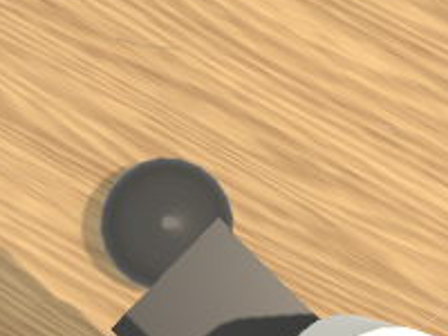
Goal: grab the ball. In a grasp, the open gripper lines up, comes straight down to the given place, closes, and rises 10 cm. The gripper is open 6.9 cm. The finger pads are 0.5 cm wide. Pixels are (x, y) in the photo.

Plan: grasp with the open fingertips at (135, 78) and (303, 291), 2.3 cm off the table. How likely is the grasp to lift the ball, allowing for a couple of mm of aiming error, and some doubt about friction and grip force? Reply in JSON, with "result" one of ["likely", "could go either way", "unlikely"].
{"result": "unlikely"}
